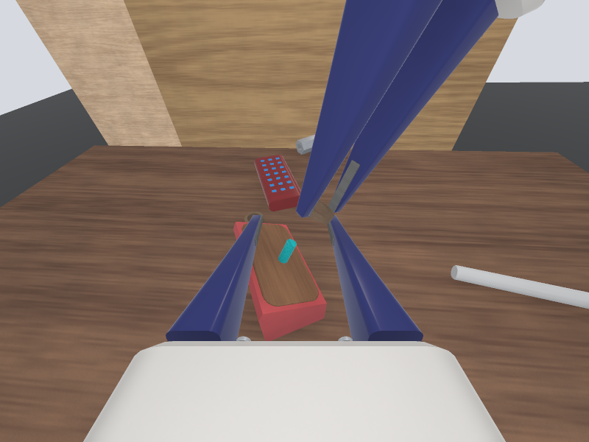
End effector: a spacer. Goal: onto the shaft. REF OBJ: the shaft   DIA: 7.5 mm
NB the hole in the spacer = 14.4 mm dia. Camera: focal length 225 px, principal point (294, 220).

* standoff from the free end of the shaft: 31 mm
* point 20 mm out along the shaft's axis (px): (303, 221)
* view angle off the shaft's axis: 52.9°

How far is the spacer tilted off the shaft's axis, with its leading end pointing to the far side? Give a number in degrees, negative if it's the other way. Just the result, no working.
-5.3
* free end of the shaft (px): (291, 242)
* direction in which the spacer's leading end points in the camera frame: [-0.46, 0.77, 0.45]
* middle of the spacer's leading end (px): (315, 213)

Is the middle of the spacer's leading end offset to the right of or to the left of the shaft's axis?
right

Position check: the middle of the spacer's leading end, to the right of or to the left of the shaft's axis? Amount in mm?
5 mm right
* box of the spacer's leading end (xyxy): [301, 203, 330, 223]
